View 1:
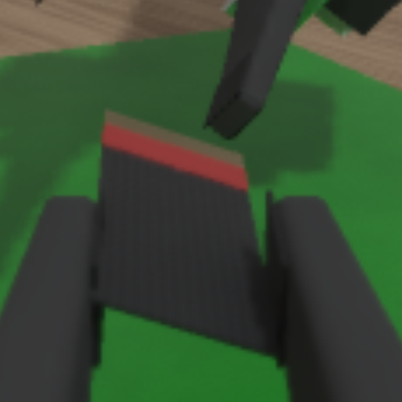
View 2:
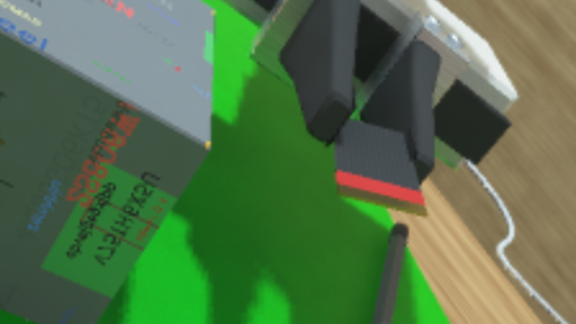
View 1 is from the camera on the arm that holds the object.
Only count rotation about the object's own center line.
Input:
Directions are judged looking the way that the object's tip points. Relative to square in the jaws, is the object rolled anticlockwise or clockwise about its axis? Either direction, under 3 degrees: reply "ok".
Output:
Clockwise

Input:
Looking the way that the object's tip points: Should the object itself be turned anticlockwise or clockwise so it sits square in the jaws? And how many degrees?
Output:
20 degrees anticlockwise
